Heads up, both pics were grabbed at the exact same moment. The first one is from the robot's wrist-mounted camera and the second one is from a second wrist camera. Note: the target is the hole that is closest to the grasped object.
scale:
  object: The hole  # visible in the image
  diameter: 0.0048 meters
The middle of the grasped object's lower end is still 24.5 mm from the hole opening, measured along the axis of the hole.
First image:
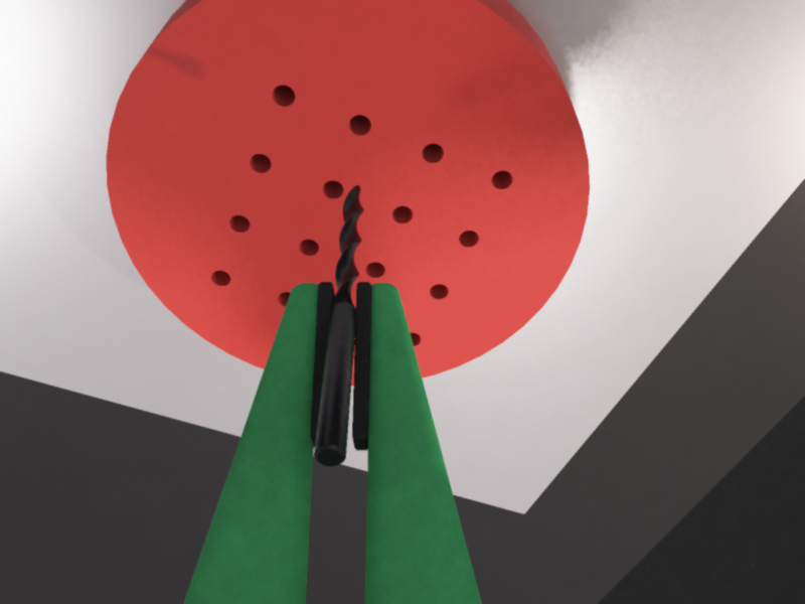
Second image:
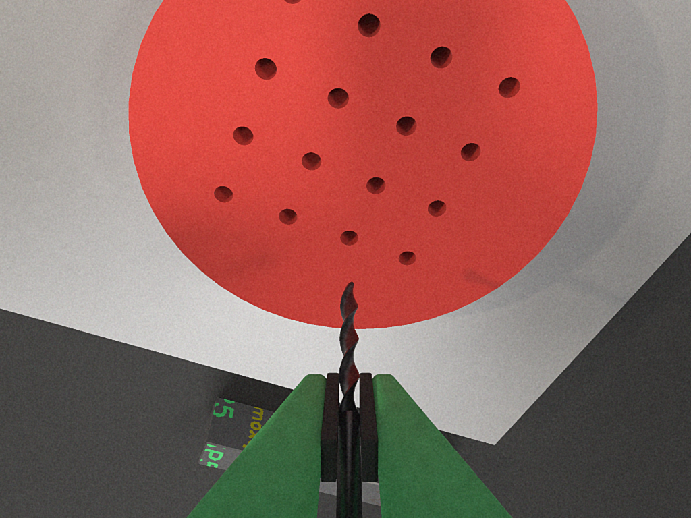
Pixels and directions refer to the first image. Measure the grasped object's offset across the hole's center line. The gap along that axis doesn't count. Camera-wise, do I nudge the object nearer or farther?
nearer
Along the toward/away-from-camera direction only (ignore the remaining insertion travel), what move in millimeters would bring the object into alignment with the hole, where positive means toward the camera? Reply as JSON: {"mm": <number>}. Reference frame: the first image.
{"mm": 2.8}
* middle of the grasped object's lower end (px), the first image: [355, 193]
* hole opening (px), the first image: [360, 125]
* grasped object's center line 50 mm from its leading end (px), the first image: [338, 370]
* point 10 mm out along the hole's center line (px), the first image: [358, 146]
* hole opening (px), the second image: [349, 238]
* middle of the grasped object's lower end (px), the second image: [349, 288]
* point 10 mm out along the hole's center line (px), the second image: [349, 260]
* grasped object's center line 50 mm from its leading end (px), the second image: [349, 484]
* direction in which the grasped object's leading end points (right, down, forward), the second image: [0.00, -0.59, 0.80]
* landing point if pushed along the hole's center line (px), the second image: [349, 229]
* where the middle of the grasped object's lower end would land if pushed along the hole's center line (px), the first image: [360, 137]
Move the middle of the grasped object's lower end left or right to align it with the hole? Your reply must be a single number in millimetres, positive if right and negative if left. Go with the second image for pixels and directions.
0.0
